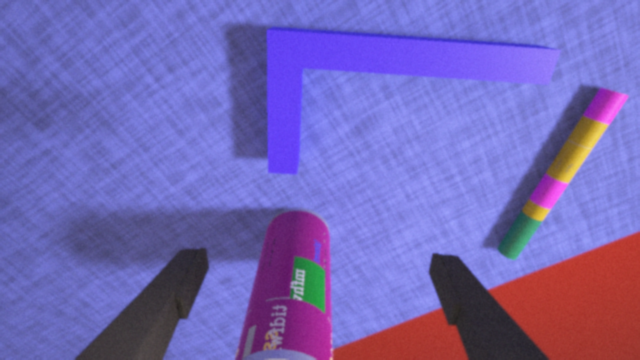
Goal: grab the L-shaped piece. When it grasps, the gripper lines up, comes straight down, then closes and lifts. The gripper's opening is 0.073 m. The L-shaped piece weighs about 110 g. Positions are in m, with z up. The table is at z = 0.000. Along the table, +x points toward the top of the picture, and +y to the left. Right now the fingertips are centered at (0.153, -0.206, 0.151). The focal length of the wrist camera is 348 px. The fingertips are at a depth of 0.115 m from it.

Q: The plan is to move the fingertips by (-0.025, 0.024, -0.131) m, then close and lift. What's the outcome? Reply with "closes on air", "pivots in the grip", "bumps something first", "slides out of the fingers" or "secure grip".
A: secure grip

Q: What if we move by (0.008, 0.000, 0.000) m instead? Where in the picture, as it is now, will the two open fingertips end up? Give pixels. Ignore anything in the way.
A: (204, 238) and (433, 243)

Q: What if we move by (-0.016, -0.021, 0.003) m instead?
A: (273, 300) and (487, 305)
